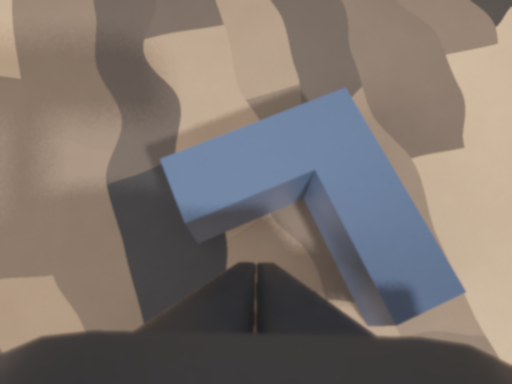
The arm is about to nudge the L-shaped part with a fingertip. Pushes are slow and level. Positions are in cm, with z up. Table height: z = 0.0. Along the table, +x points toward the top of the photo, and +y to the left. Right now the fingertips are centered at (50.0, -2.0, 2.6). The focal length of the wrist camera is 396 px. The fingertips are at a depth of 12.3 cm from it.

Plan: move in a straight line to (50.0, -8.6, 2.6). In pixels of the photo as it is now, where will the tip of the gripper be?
(469, 269)

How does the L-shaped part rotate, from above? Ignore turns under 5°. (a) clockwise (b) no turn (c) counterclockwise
c
